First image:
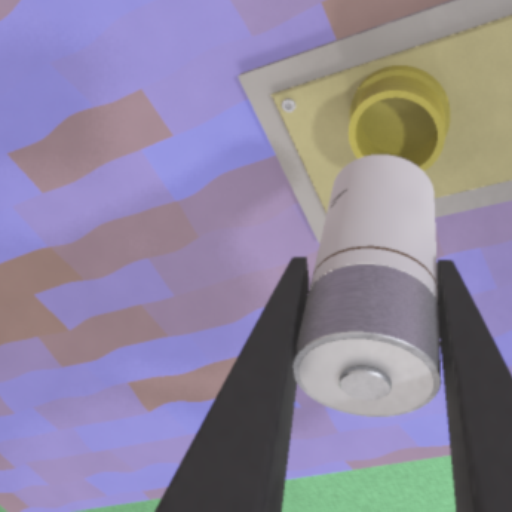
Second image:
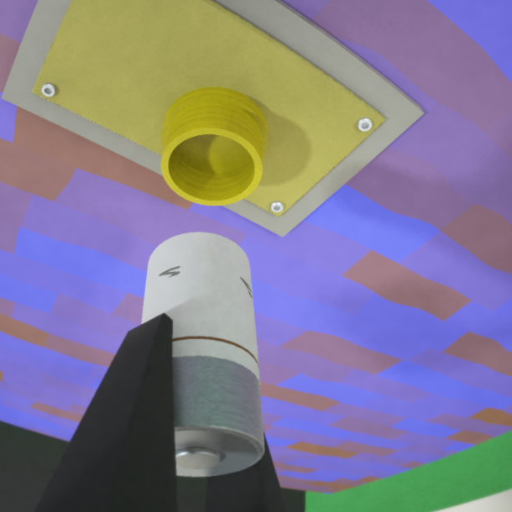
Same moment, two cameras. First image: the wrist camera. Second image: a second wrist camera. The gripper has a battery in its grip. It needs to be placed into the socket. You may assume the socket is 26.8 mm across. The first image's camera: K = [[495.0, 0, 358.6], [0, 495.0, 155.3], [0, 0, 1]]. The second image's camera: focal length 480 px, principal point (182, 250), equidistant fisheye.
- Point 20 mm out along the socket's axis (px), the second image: (206, 215)
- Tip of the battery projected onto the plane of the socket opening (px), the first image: (394, 133)
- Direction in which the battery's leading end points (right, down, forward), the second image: [0.03, -0.69, 0.73]
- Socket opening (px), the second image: (211, 169)
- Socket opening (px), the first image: (396, 136)
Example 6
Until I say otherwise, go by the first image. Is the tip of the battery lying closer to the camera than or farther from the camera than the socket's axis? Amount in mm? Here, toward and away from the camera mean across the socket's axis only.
Closer, 1 mm
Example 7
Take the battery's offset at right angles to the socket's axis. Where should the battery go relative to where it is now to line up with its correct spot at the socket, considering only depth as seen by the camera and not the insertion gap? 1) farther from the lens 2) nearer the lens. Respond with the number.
1
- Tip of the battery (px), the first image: (382, 195)
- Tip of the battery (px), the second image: (198, 269)
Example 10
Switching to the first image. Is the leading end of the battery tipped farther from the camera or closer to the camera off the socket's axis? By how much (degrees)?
Closer, 7°
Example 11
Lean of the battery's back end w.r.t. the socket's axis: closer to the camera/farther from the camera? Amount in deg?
Farther, 7°
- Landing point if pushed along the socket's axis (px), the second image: (209, 171)
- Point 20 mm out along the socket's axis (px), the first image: (390, 165)
